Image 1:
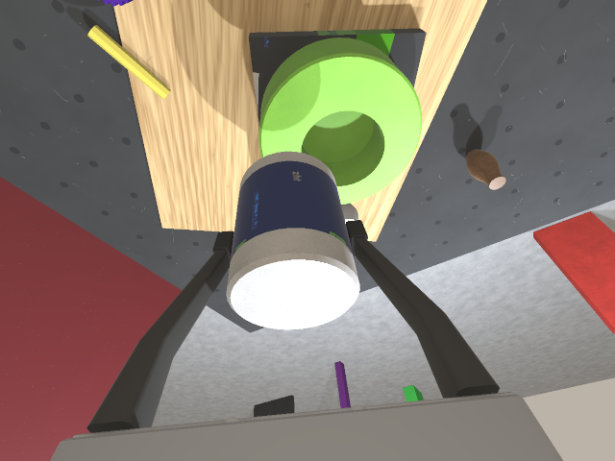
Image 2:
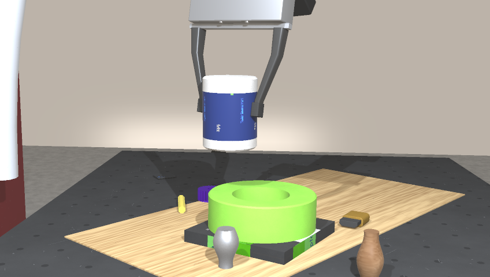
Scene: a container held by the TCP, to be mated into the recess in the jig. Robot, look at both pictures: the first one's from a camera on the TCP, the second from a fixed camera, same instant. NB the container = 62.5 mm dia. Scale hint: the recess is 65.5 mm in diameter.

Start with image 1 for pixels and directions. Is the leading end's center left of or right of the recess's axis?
left

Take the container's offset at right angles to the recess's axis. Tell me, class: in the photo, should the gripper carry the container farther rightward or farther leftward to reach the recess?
It should carry it farther rightward.
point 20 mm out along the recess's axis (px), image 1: (347, 166)
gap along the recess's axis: 49 mm
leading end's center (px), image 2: (229, 146)
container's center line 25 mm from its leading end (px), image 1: (290, 218)
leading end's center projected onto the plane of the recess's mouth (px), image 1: (286, 152)

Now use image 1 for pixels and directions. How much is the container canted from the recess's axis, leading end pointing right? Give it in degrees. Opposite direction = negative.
0
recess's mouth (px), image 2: (260, 194)
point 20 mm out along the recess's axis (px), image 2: (261, 176)
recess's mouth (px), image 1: (342, 152)
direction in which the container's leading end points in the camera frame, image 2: [-0.01, 0.99, 0.17]
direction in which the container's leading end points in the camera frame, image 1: [-0.08, -0.71, 0.70]
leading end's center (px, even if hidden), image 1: (288, 192)
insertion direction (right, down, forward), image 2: [-0.01, 0.99, 0.16]
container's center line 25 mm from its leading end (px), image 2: (229, 125)
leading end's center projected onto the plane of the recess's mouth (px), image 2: (229, 188)

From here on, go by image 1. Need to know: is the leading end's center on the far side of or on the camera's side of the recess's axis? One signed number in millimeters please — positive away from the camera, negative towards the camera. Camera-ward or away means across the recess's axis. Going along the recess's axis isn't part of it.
-9

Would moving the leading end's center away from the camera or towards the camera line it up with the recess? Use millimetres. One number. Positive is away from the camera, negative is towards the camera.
9
